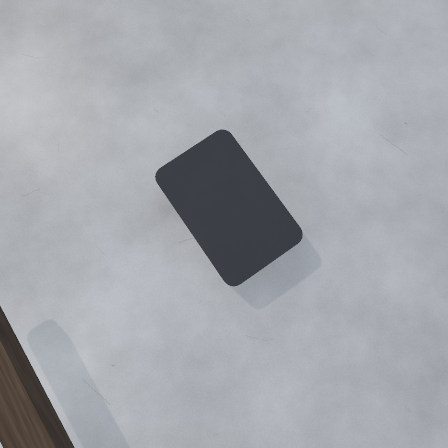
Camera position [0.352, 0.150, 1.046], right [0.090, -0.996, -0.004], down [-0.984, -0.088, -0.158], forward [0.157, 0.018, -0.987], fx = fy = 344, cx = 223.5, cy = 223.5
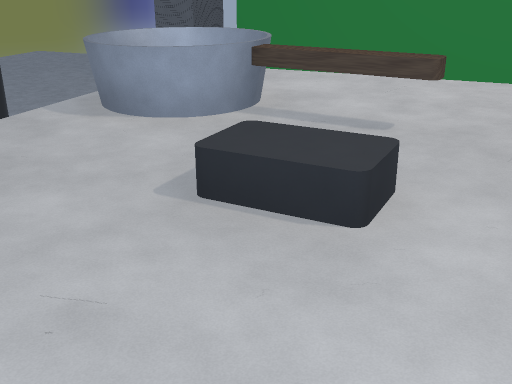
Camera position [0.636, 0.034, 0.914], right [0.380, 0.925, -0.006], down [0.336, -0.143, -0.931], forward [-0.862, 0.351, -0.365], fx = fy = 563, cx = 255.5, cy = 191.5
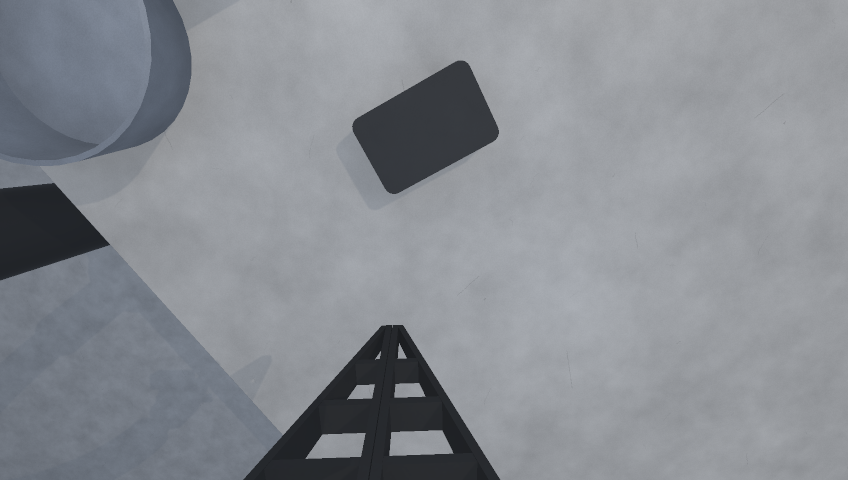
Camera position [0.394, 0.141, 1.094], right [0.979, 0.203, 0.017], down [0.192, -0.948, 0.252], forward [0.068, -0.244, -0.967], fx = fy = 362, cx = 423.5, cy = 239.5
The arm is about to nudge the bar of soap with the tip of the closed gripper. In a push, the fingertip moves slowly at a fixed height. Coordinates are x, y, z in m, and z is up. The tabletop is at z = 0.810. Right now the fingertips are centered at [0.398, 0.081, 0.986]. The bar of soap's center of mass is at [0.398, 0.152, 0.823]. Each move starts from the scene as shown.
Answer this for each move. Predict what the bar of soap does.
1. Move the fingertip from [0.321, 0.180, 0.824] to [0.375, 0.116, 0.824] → It slides, and turns counterclockwise by about 40° (seen from above).
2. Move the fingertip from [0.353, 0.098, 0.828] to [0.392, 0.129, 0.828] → It slides, and turns counterclockwise by about 10° (seen from above).
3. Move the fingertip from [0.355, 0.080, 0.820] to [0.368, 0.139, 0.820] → It slides, and turns clockwise by about 15° (seen from above).
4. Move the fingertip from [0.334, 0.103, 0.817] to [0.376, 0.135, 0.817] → It slides along with almost no turn.
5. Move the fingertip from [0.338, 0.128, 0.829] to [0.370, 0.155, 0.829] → It slides, and turns clockwise by about 15° (seen from above).
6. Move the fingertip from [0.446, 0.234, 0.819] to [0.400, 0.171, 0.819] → It slides, and turns counterclockwise by about 15° (seen from above).
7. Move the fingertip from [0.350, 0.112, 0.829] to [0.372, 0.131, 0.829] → It slides along with almost no turn.
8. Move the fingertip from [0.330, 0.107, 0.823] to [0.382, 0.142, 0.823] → It slides along with almost no turn.
